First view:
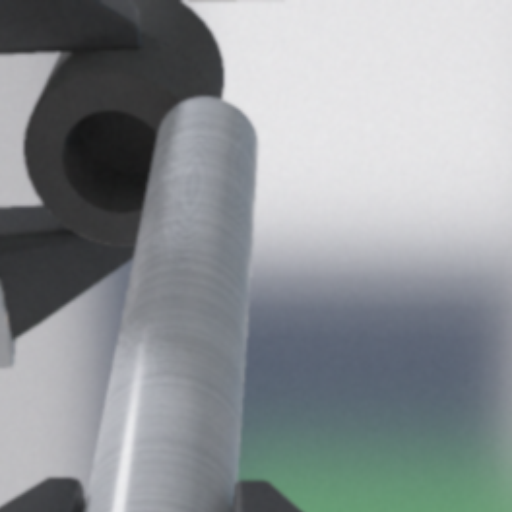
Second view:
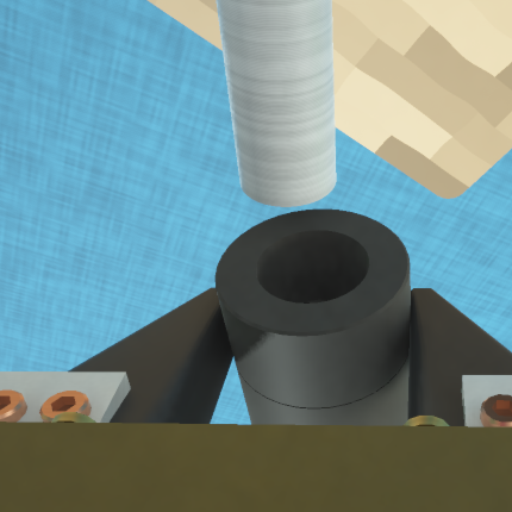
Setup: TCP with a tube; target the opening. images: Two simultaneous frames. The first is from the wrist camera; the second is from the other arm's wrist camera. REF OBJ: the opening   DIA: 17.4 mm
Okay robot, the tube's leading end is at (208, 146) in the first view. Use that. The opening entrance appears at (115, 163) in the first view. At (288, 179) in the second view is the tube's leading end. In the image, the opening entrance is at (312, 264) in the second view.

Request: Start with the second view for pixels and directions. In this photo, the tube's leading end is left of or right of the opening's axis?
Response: left

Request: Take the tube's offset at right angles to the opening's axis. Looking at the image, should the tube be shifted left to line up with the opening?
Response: No

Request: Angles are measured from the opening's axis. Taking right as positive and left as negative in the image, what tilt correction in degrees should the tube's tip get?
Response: 3°

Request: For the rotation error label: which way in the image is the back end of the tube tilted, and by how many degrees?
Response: Right, 3°

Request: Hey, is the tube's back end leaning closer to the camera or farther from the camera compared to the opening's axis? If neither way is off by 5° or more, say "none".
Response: none

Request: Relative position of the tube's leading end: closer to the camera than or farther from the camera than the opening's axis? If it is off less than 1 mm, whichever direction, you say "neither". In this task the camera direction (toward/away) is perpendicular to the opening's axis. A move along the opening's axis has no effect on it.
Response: farther

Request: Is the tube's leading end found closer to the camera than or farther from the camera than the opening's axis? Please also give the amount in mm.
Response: farther, 16.3 mm

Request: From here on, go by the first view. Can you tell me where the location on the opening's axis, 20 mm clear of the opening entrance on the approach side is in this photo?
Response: (96, 222)

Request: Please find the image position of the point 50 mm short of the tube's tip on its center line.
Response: (183, 338)

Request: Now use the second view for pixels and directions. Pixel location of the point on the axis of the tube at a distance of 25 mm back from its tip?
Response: (276, 25)

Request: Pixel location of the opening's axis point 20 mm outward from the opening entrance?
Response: (297, 149)

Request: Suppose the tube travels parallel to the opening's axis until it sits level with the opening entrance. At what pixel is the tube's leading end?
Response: (292, 205)

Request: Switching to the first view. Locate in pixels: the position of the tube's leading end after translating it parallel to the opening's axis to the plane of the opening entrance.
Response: (210, 132)

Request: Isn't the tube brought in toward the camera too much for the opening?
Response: Yes

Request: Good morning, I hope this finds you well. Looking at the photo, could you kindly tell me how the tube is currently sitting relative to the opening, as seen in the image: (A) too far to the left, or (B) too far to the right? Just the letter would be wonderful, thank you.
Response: B
